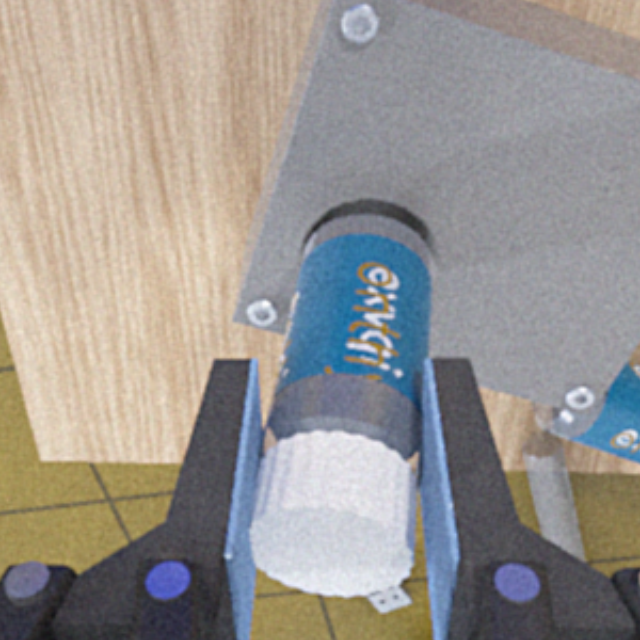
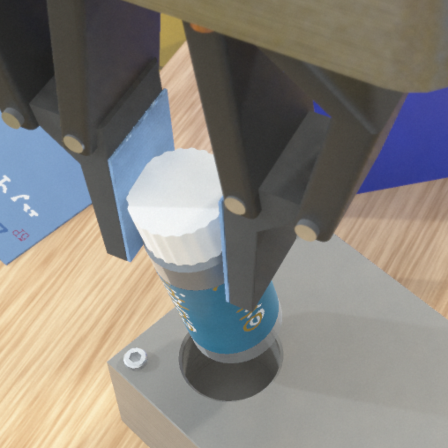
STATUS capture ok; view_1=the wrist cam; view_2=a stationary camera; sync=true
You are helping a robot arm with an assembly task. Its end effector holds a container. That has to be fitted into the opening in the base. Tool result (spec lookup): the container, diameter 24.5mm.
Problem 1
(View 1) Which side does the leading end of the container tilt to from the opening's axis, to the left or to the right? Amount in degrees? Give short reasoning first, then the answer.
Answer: Leading end at (368,259)
50 mm back along its center line: (338,478)
If it were straight, that would be at (378,447)
The difference has a component of 43.1 px to the left
At about 6.96 px/mm, that's 43.1 / 6.96 = 6.2 mm
Its tail end leans asin(6.2 / 50) = 7° that way, so its leading end points to the right
Answer: 7° right
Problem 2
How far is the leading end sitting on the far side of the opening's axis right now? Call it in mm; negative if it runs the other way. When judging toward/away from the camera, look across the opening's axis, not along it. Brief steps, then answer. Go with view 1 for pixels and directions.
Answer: View 1: leading end at (368,259), opening at (368,259)
View 2: leading end at (237,324), opening at (231,355)
Let g be the gap along the axis, d the offset away from view 1's camera, and s the offset to the right in view 1
s ≈ 0.0 mm
In view 1 it looks -0.1 mm out along the axis: 0.53 g + 0.85 d = -0.1
In view 2 it looks 8.0 mm out along the axis: 0.51 g - 0.76 d - 0.4 s = 8.0
Solving: g = 8.0 mm, d = -5.1 mm
Answer: -5.1
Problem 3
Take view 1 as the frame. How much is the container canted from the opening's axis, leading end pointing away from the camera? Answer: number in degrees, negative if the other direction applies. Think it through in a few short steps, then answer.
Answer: If it were straight, the container would be seen about 32° from end-on
It's seen about 40° from end-on
Its tail end leans 40 - 32 = 8° further from the camera, so its leading end points nearer to the camera
Answer: -8
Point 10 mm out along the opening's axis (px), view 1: (370,287)
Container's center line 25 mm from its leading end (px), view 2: (217,276)
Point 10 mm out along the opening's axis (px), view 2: (229,335)
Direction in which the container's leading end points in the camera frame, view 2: [0.15, 0.55, 0.82]
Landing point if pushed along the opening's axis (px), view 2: (239,340)
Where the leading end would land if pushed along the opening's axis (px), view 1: (367,237)
